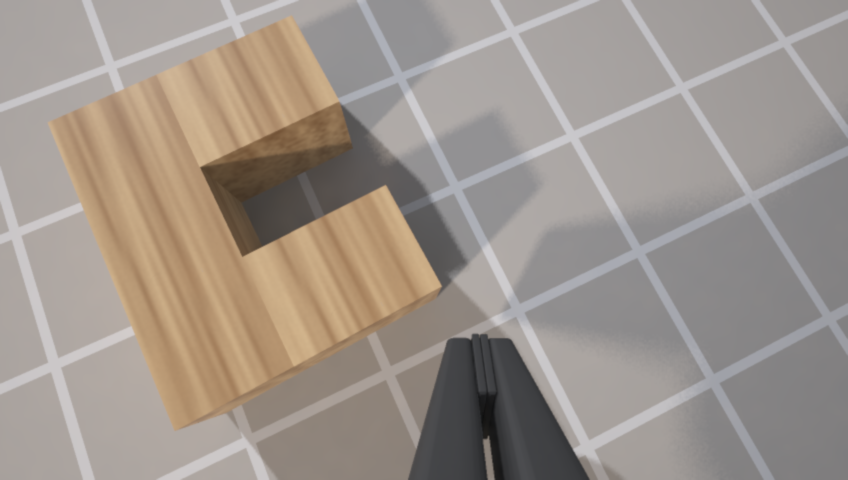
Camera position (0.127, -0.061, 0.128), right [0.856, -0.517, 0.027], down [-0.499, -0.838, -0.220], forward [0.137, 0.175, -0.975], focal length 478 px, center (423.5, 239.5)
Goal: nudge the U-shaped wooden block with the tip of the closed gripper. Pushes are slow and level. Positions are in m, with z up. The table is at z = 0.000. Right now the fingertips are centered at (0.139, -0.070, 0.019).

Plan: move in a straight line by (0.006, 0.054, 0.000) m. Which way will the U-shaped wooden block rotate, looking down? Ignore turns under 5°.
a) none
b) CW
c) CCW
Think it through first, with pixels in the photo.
The push goes from (476, 357) to (380, 149).
In the photo, it goes mostly up.
The center of mass is at (247, 223). Projected to the push's height, it's at (239, 217).
The push's line passes right of the center of mass.
Pushing up, right of the center of mass, turns it counterclockwise.
Answer: c

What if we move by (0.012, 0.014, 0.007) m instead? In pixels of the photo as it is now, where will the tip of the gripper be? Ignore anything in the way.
(492, 271)
